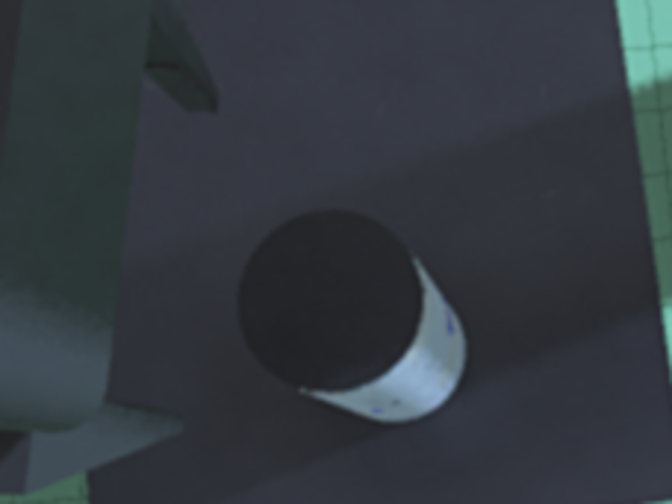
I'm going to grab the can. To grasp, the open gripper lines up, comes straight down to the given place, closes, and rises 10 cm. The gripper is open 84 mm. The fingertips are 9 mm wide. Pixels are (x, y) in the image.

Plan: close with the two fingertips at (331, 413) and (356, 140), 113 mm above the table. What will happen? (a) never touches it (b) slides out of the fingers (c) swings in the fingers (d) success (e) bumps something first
d
